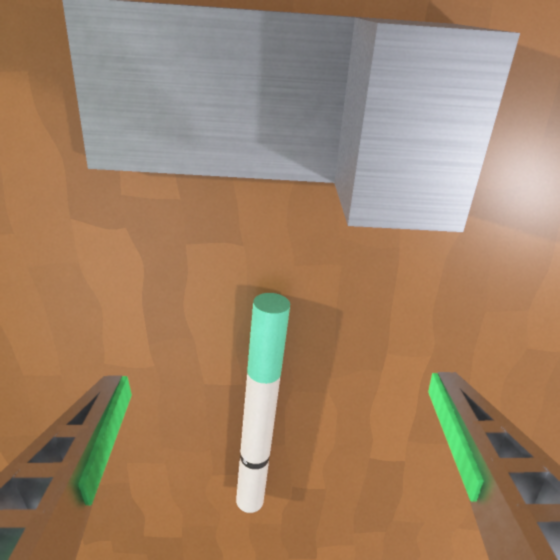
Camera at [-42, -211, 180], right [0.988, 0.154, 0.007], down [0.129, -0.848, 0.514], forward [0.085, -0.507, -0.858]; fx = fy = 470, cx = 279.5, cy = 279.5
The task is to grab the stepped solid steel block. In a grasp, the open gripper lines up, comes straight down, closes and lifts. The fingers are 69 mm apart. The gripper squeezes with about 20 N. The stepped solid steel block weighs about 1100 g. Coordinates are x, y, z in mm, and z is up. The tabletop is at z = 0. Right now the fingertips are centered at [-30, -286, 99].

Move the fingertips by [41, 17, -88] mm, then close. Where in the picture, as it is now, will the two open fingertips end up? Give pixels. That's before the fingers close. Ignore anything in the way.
[300, 200] and [482, 198]

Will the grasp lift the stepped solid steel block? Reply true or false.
false

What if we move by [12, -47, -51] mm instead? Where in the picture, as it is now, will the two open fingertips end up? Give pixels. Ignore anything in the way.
[198, 385] and [382, 383]

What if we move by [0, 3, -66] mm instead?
[180, 243] and [379, 241]

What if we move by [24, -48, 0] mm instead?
[216, 517] and [457, 514]

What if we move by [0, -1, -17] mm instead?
[146, 342] and [411, 339]

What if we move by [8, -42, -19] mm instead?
[174, 443] and [396, 441]

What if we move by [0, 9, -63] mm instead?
[179, 233] and [385, 231]
